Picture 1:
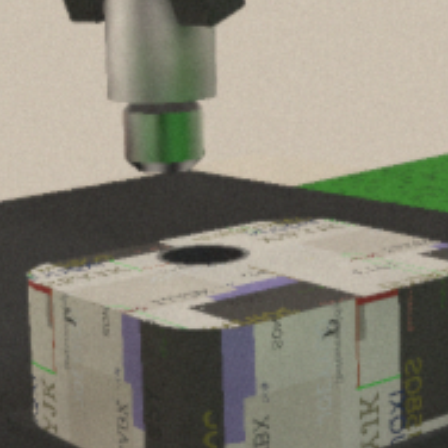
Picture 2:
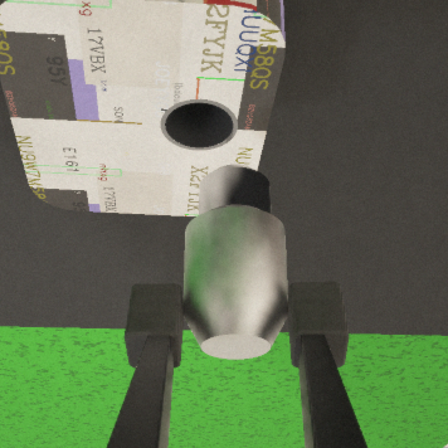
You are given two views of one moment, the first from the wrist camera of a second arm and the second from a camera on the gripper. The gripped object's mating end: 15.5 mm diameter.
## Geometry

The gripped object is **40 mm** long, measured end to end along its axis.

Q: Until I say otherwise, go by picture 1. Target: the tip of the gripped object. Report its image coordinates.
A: [164, 168]
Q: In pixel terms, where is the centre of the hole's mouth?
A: [202, 254]
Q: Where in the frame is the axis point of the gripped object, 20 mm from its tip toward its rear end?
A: [161, 65]
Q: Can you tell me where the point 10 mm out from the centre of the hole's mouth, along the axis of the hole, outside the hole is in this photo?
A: [201, 203]
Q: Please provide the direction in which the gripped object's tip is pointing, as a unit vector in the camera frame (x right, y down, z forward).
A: [0.03, 0.99, 0.11]
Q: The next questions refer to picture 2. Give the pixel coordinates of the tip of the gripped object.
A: [234, 179]
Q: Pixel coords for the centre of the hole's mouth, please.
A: [199, 126]
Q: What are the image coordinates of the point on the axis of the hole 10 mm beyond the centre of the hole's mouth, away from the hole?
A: [198, 161]
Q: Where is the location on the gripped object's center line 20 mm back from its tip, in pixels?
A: [235, 258]
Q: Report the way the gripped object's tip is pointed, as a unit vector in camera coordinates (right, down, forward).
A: [0.02, -0.91, 0.41]
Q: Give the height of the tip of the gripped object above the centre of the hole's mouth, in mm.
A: 16.2
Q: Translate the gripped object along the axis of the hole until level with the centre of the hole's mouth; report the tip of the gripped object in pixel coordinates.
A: [234, 120]
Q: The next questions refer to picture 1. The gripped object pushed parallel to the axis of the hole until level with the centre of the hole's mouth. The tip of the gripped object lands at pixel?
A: [167, 250]
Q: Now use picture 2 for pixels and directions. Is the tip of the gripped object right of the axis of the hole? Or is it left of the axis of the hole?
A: right
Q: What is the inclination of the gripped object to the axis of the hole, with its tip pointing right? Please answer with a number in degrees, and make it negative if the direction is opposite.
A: 0
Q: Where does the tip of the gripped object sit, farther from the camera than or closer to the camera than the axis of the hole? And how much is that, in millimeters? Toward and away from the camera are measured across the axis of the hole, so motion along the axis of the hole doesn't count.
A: 1.8 mm closer
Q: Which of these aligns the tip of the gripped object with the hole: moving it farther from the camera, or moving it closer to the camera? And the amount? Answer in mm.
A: 1.8 mm farther
